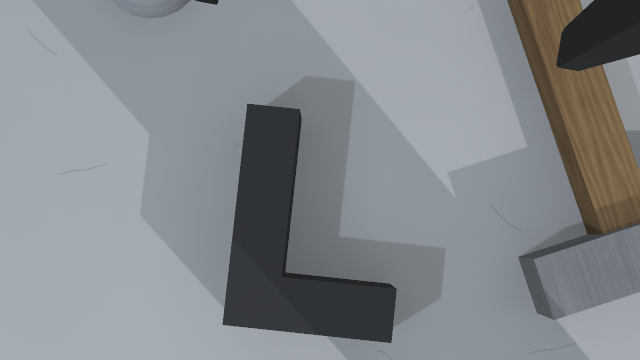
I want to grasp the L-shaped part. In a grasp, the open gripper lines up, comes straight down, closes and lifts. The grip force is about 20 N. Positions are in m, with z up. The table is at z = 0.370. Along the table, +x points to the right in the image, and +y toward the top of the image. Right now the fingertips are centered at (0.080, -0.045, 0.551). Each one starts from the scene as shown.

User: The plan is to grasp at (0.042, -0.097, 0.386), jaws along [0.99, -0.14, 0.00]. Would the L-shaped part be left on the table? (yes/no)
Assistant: no

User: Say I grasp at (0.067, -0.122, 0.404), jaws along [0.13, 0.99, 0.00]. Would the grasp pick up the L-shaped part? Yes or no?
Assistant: No

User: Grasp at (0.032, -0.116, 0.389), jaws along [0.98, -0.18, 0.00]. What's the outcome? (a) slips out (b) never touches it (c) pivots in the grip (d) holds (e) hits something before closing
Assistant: e

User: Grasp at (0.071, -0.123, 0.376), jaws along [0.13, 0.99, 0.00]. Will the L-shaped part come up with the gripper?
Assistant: Yes.
